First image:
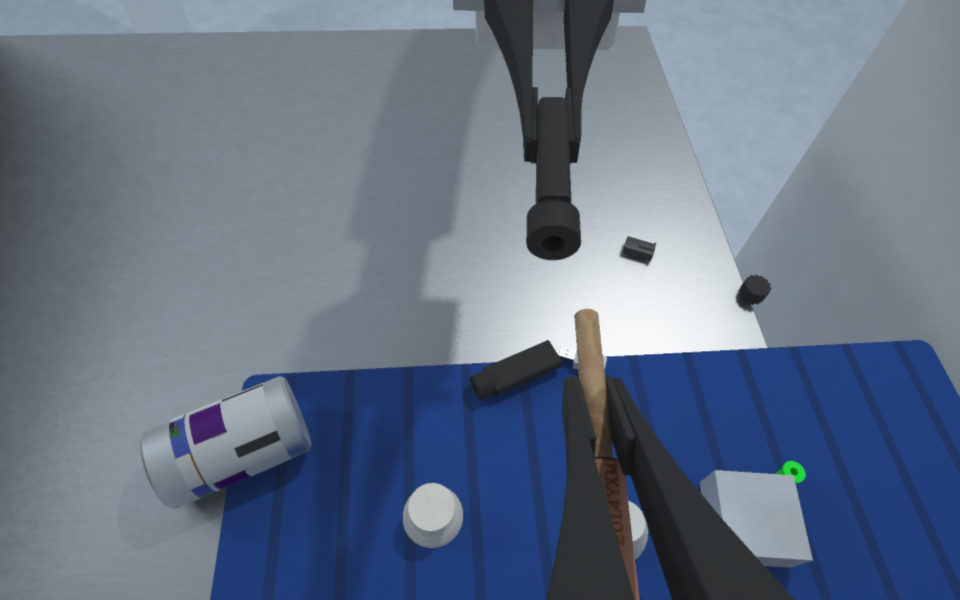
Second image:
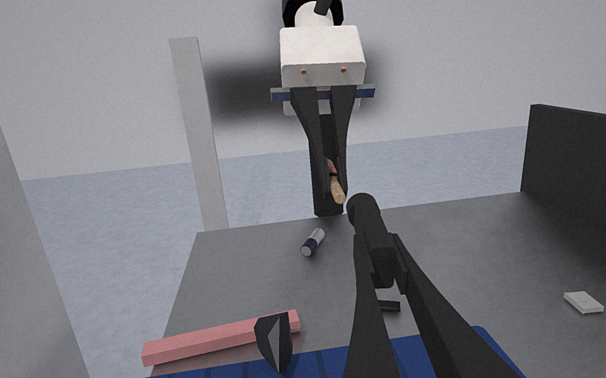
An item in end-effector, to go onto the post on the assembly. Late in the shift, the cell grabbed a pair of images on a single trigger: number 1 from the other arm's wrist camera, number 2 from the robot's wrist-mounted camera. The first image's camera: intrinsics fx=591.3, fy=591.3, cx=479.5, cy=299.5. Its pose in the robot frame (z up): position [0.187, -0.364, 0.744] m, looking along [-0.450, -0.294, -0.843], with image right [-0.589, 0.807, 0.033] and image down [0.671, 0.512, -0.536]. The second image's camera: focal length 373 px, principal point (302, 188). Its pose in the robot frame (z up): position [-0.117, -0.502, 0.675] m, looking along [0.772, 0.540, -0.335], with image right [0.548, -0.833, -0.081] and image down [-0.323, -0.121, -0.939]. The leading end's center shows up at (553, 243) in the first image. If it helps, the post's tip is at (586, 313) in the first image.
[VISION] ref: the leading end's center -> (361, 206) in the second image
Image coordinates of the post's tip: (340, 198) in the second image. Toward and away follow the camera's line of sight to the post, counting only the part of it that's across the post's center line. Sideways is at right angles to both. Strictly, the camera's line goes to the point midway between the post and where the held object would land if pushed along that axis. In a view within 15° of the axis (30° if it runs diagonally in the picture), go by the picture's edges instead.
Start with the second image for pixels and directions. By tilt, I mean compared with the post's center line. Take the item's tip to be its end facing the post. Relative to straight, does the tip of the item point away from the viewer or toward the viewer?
toward
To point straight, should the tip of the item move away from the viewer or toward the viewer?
away
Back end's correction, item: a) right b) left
a
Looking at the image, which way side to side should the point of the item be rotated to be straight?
Left
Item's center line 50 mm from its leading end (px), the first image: (551, 144)
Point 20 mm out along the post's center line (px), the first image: (581, 260)
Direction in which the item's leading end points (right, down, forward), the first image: [-0.06, 0.82, -0.57]
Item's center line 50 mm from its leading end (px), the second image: (376, 250)
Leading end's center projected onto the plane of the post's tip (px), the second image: (354, 194)
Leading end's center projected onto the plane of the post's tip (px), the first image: (557, 309)
